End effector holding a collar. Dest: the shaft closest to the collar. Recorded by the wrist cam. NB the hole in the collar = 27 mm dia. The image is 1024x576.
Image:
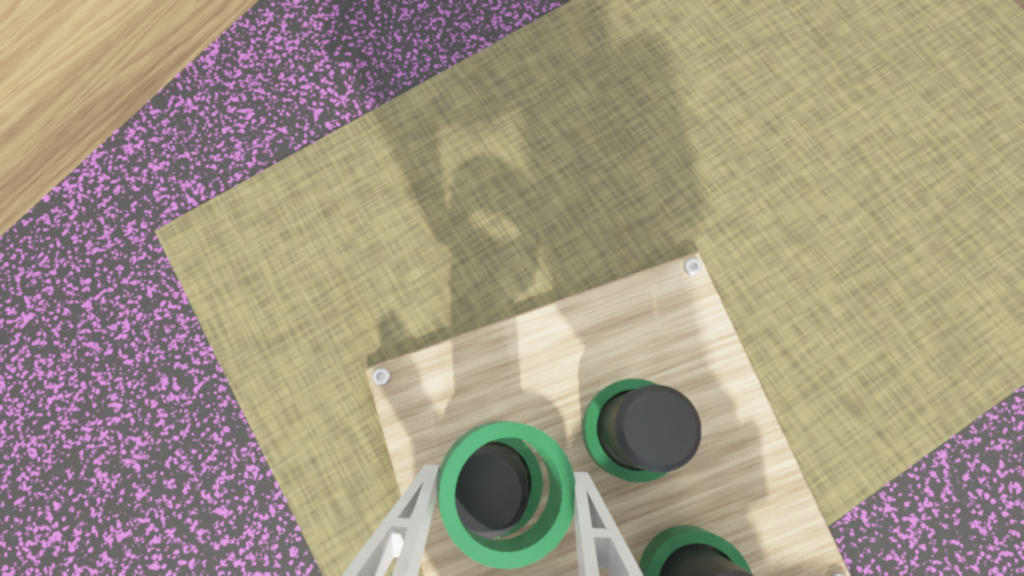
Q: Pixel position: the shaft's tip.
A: (484, 492)
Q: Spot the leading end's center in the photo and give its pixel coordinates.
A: (500, 486)
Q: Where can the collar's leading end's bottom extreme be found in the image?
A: (499, 554)
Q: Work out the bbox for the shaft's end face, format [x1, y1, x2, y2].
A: [447, 454, 521, 532]
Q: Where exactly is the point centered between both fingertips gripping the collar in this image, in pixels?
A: (505, 478)
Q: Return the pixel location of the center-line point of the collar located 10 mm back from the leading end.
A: (507, 491)
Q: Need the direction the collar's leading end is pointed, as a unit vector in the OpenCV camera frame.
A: [-0.18, 0.19, 0.97]
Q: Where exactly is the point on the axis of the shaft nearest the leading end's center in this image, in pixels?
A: (483, 494)
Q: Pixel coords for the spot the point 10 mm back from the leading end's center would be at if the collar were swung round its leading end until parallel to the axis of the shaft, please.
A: (499, 489)
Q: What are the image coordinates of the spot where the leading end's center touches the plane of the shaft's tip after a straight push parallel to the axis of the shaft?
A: (501, 485)
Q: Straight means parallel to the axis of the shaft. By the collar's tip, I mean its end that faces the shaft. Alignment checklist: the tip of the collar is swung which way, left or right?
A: left
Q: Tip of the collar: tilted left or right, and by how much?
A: Left by 12°
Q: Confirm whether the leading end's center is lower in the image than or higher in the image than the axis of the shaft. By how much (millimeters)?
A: 2 mm higher
